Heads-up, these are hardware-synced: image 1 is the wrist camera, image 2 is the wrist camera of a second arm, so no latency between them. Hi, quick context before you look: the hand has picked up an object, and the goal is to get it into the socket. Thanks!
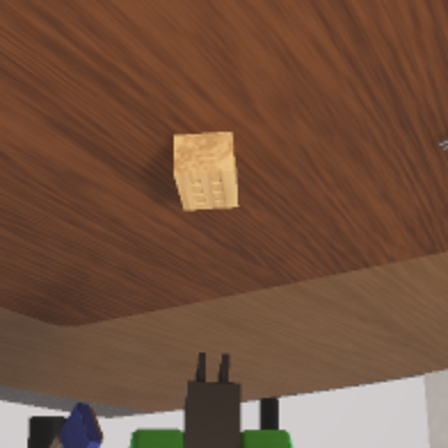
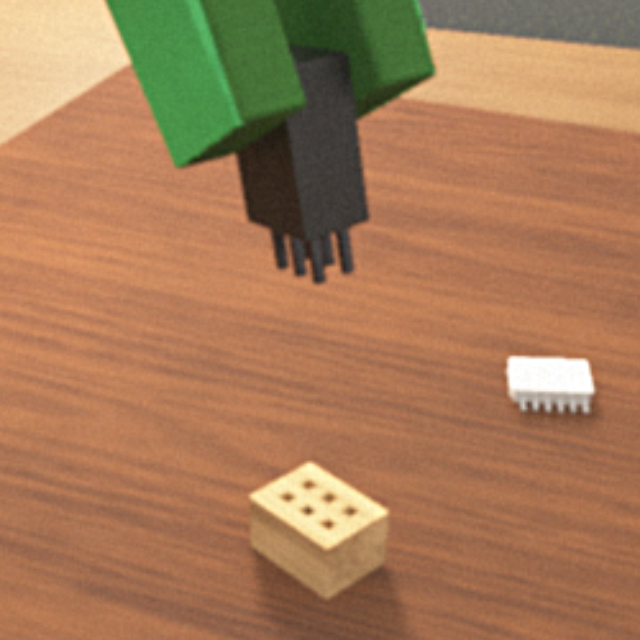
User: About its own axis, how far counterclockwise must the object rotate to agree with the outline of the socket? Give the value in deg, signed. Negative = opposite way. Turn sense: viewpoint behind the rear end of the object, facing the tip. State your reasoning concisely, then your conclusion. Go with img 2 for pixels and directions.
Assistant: Across its tip, its midline runs from (296, 276) to (333, 263)
Matched to the socket, that would run from (298, 277) to (330, 262)
So it's rolled about 9° clockwise
Answer: 9

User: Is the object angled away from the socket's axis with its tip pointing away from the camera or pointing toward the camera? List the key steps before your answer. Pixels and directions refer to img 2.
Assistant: If it were straight, the object would be seen about 63° from end-on
It's seen about 71° from end-on
Its rear end leans 71 - 63 = 8° away from the camera, so its tip points toward the camera
Answer: toward

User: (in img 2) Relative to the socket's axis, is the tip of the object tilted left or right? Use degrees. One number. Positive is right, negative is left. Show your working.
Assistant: Tip at (315, 270)
20 mm back along its center line: (294, 137)
If it were straight, that would be at (315, 142)
The difference has a component of 21.1 px left
At about 7.05 px/mm, that's 21.1 / 7.05 = 3.0 mm
Its rear end leans asin(3.0 / 20) = 9° that way, so its tip points right
Answer: 9

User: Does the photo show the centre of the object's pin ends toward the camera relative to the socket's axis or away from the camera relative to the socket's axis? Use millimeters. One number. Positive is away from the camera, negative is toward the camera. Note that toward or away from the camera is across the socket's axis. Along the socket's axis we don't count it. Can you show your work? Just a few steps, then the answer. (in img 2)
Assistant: Img 2: tip at (315, 270), socket at (318, 503)
Img 1: tip at (211, 364), socket at (207, 191)
Let g be the gap along the axis, d the offset away from img 2's camera, and s the offset to the right in img 2
s ≈ -0.7 mm
In img 2 it looks 35.2 mm out along the axis: 0.79 g + 0.61 d = 35.2
In img 1 it looks 38.4 mm out along the axis: 0.88 g - 0.37 d + 0.3 s = 38.4
Solving: g = 44.1 mm, d = 0.6 mm
Answer: 0.6
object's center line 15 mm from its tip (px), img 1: (210, 427)
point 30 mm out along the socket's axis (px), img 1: (211, 305)
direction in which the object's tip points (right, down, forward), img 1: [0.05, -0.86, 0.50]
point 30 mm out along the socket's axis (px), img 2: (319, 353)
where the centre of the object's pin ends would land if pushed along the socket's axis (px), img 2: (314, 501)
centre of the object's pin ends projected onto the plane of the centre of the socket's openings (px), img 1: (207, 189)

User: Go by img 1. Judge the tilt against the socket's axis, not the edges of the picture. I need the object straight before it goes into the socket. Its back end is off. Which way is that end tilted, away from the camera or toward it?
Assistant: Toward the camera.
